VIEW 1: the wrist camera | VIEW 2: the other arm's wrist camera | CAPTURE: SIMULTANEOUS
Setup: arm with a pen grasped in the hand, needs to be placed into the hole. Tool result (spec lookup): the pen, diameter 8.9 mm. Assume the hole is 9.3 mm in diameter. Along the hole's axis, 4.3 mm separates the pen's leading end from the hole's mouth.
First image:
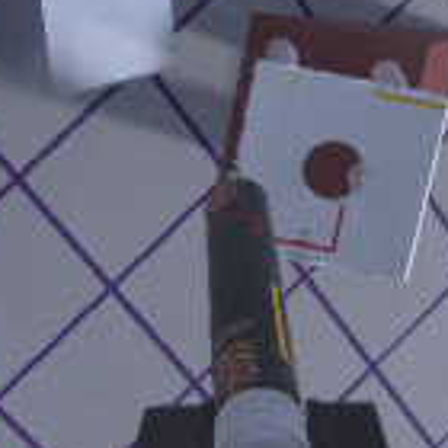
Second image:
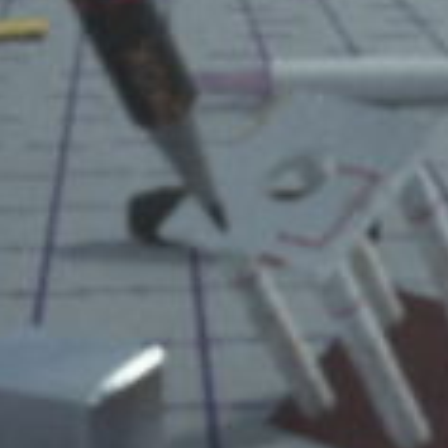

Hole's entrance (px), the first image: (333, 172)
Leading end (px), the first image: (233, 168)
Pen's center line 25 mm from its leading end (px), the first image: (238, 218)
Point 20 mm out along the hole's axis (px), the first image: (340, 207)
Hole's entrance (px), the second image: (297, 174)
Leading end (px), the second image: (224, 230)
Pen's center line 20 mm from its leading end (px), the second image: (164, 107)
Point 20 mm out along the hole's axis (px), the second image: (239, 56)
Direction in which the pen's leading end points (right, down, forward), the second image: [0.31, 0.68, 0.67]
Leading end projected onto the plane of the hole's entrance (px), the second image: (237, 254)
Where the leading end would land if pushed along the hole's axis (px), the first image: (233, 161)

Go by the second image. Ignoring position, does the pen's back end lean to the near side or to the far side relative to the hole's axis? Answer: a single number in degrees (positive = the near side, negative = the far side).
0

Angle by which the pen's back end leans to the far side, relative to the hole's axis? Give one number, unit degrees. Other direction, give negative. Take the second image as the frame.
0

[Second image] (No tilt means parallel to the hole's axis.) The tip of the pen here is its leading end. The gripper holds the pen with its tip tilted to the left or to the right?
The tip is tilted to the left.

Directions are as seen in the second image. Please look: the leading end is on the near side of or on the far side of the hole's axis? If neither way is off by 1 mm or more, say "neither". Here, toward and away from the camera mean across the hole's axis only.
Near side

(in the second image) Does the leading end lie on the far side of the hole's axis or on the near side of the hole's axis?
Near side

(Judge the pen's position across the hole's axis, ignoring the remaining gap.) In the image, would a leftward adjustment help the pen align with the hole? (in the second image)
No

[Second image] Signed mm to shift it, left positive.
-12 mm

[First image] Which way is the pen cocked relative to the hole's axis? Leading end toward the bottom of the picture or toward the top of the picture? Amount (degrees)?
1° up
